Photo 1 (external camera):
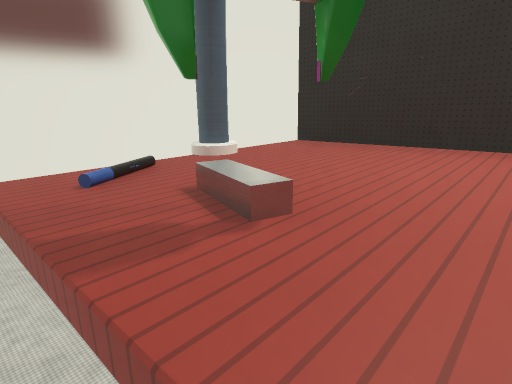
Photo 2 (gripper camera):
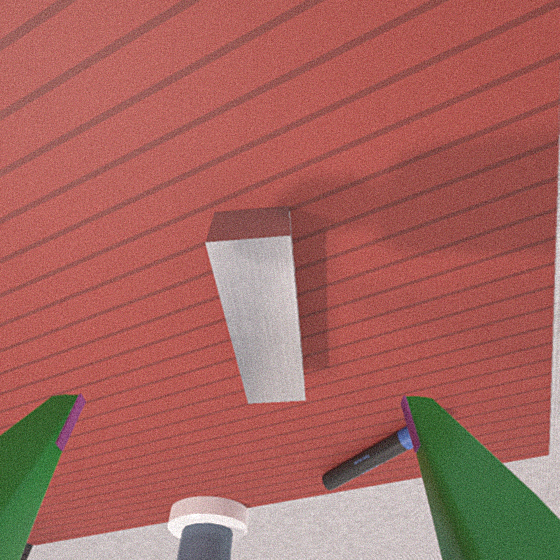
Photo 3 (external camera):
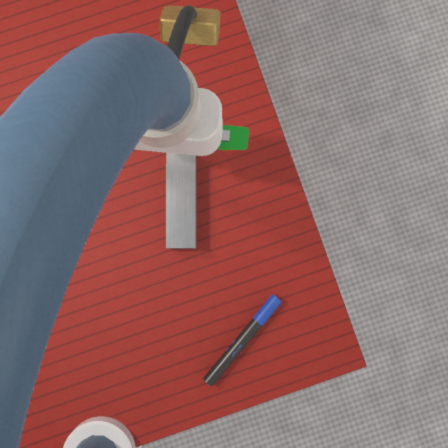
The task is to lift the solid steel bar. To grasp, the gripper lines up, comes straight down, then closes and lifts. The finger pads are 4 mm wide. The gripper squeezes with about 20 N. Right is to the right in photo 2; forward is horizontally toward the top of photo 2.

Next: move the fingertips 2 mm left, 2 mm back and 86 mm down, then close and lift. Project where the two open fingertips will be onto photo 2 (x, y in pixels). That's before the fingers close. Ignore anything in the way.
(155, 242) and (349, 244)

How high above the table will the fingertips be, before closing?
15 mm

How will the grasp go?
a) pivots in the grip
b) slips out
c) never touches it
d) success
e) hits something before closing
a

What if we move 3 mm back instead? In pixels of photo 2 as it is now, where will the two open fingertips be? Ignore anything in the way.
(87, 402) and (399, 404)
